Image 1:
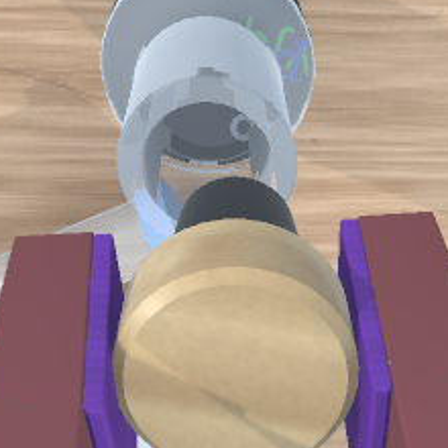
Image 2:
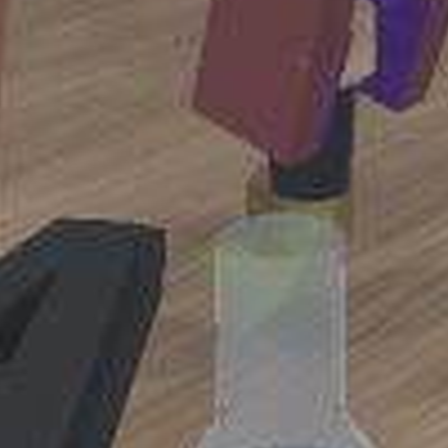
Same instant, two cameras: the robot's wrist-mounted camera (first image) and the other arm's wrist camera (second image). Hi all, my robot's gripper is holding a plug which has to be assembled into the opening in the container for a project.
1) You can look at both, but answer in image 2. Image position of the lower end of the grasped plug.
(310, 185)
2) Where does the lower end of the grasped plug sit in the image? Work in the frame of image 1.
(236, 231)
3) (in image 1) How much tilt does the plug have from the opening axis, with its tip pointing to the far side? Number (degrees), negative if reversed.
-1
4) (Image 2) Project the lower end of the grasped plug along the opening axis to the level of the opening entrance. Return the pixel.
(311, 236)
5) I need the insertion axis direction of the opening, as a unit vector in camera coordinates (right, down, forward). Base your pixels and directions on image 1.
[-0.09, -0.52, 0.85]
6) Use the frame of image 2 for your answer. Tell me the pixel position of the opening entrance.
(278, 236)
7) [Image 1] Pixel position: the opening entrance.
(207, 167)
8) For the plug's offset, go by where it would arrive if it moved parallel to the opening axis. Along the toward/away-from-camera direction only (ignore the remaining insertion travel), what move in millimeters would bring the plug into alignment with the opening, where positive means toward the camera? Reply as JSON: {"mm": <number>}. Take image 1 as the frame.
{"mm": 4.1}
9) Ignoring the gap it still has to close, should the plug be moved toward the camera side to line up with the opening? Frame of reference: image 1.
Yes
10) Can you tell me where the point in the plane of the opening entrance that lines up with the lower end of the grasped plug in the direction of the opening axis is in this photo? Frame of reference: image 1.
(234, 202)
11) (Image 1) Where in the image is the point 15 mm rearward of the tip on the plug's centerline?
(236, 298)
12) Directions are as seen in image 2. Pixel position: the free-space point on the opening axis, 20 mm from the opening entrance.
(276, 115)
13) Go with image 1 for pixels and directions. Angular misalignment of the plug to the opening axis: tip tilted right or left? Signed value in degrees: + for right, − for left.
1
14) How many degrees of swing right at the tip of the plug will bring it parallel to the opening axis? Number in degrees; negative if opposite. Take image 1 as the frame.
-1
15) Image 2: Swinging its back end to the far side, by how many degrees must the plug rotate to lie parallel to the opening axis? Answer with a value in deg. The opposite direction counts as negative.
1
